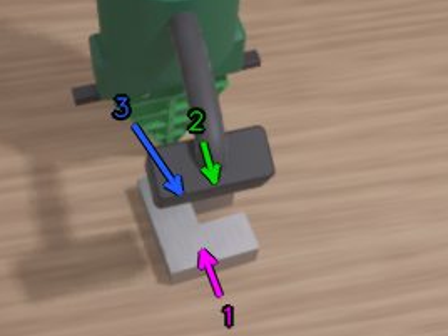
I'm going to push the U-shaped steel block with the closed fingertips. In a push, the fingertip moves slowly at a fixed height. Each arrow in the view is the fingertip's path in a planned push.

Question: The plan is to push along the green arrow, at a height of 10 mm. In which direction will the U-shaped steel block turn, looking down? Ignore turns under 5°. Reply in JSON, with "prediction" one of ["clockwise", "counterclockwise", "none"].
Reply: {"prediction": "clockwise"}
